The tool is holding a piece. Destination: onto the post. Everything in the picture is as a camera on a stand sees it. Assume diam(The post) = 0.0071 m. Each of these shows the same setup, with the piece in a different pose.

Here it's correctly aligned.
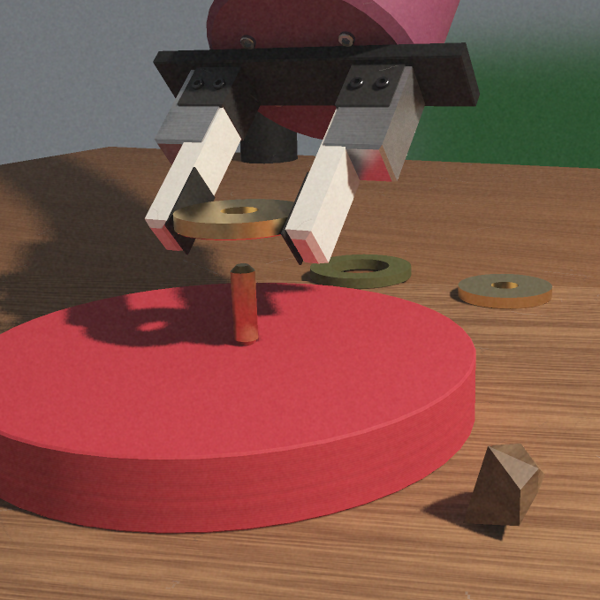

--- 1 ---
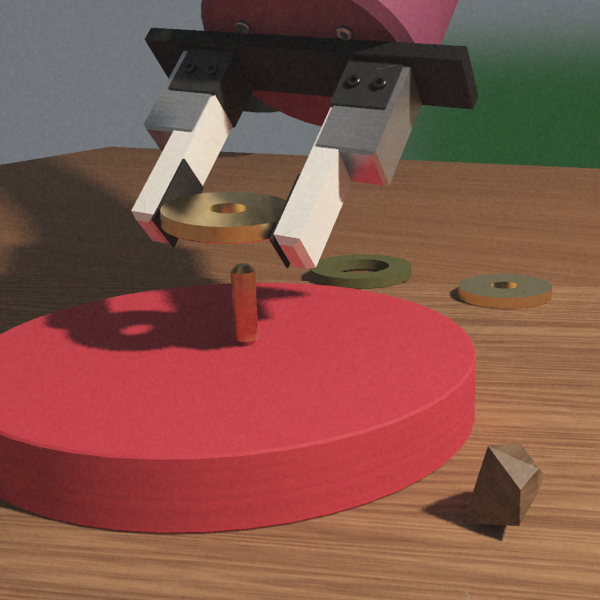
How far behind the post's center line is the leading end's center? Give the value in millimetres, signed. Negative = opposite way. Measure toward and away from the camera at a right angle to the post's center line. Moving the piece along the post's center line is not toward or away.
-3.3
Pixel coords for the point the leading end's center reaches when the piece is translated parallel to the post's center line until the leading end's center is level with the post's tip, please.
(230, 268)
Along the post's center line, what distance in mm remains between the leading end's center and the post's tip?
12.7 mm

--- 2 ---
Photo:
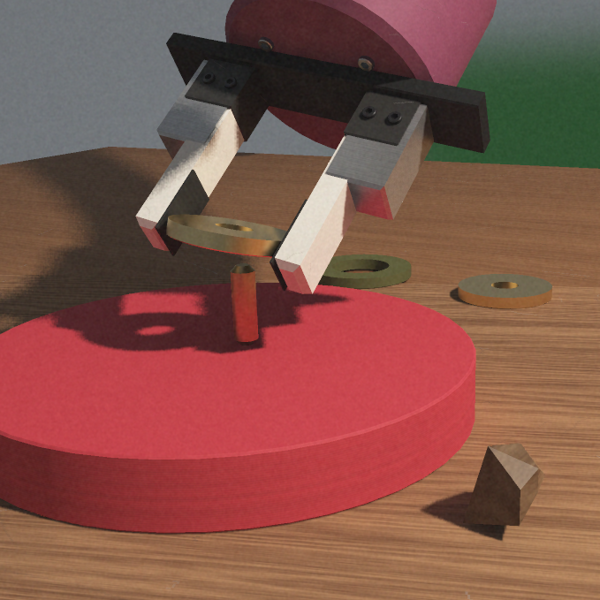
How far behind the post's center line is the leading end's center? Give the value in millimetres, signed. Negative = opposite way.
-2.1
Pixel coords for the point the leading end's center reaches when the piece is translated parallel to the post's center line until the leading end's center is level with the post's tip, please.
(233, 267)
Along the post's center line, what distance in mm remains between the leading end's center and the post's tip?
6.9 mm

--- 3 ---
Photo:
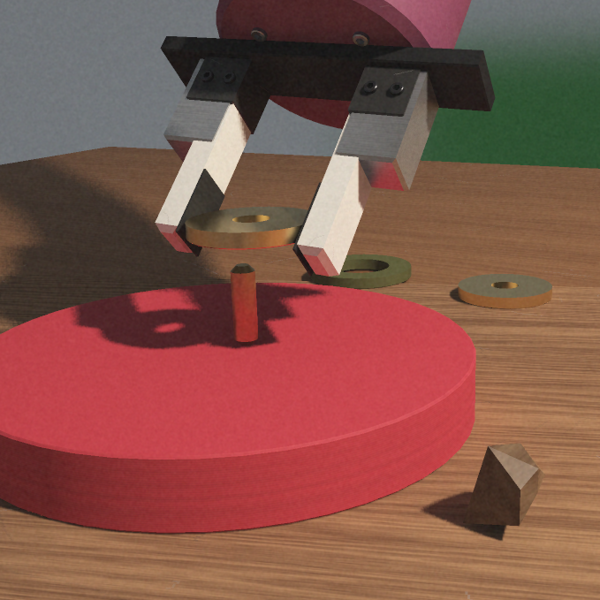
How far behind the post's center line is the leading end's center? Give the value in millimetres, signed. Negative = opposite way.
-1.1
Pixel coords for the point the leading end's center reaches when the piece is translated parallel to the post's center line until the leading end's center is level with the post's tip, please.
(253, 265)
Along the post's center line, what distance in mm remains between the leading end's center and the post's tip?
8.9 mm

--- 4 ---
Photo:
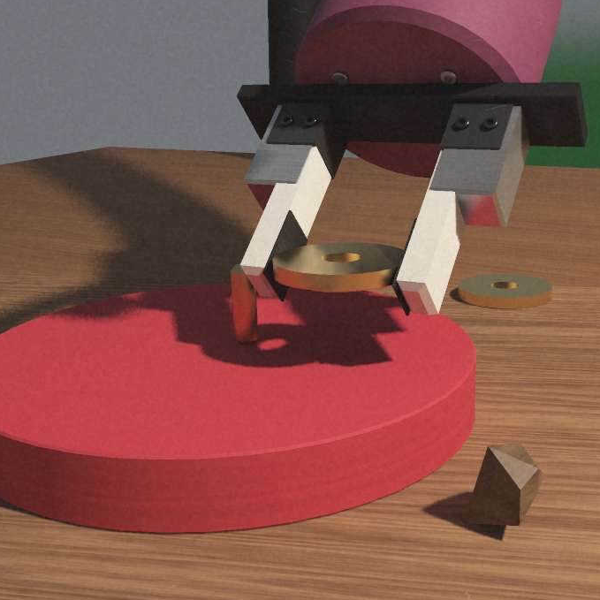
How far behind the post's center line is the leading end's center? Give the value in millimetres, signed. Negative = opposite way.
-15.7
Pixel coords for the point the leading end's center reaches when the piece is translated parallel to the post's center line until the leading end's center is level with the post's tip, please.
(342, 274)
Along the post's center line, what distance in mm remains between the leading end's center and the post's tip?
0.2 mm

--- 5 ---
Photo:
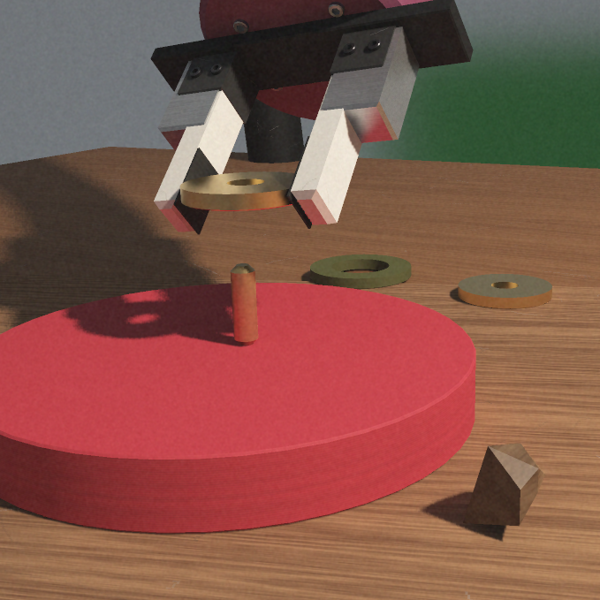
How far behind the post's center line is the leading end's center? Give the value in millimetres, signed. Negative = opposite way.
+3.8
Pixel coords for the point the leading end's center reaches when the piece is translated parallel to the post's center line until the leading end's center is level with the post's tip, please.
(249, 261)
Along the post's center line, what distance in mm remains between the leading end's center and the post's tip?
18.6 mm

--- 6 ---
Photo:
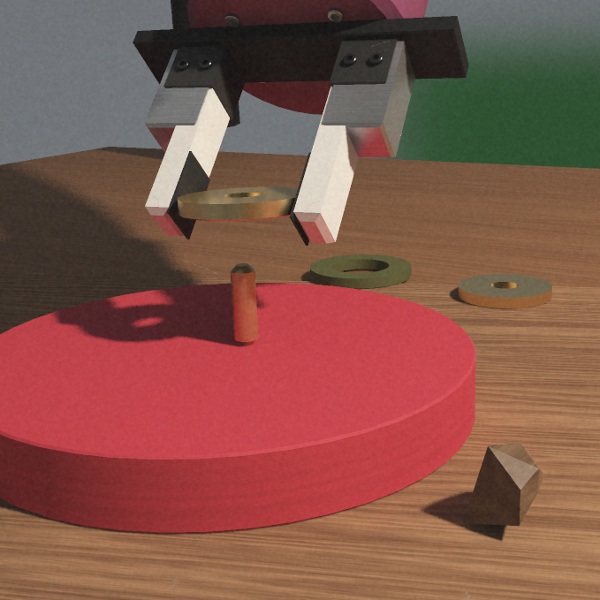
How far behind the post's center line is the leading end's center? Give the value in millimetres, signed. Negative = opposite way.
+2.0
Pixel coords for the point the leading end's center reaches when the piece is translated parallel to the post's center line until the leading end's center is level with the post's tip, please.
(246, 263)
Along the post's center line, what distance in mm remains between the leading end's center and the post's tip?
15.2 mm

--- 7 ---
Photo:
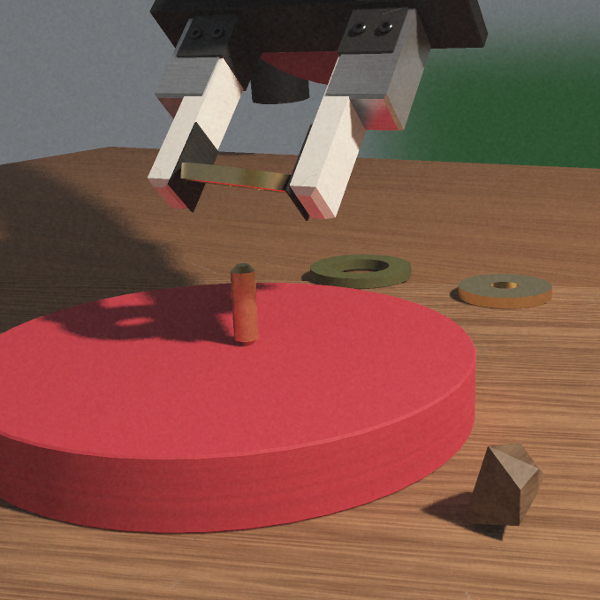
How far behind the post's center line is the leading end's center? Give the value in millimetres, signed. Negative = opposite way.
-1.5
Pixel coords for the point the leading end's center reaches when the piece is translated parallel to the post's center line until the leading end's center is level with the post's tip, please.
(251, 265)
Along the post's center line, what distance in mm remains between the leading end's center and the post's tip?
22.4 mm
